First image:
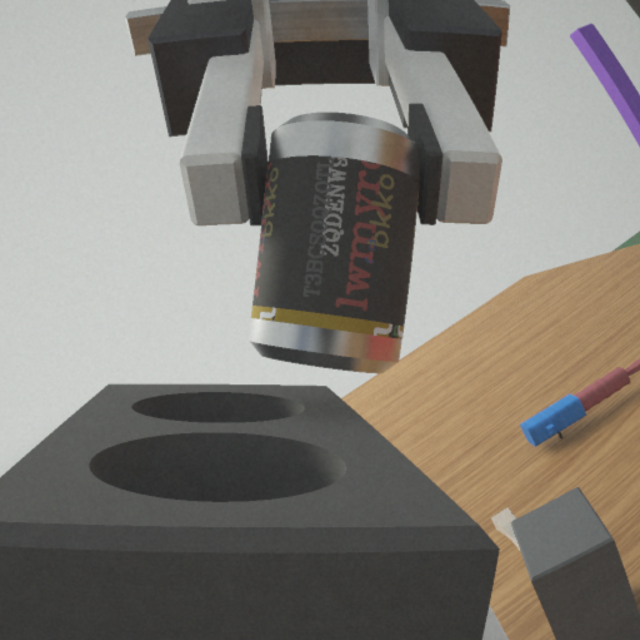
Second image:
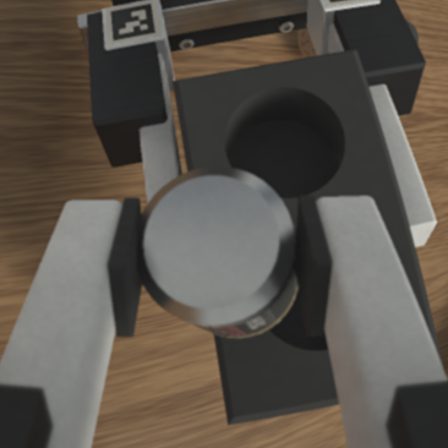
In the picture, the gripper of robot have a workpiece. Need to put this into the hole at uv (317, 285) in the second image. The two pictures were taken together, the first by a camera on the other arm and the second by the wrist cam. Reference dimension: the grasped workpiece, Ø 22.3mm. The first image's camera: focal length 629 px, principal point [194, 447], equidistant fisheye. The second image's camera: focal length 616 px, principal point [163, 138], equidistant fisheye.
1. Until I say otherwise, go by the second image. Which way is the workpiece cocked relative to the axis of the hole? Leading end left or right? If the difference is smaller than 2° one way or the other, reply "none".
Right
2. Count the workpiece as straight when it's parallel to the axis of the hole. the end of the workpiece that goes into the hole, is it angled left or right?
right
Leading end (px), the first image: [322, 363]
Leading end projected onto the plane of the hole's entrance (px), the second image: [239, 286]
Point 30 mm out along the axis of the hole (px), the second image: [339, 248]
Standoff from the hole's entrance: 6.9 mm
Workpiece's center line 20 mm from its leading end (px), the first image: [338, 228]
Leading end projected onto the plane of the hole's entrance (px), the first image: [320, 409]
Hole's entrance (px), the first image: [218, 405]
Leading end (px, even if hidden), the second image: [239, 279]
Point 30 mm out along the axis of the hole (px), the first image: [218, 205]
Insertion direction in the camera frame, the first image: [0.00, 0.97, 0.24]
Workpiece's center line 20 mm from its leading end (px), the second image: [225, 260]
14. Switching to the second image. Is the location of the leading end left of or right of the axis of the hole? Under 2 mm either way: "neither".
Left
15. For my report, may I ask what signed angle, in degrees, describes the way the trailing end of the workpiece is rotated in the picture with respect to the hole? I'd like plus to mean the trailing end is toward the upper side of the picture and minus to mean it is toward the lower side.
-2°
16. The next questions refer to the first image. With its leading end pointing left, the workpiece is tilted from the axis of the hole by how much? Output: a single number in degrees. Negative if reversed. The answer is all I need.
6
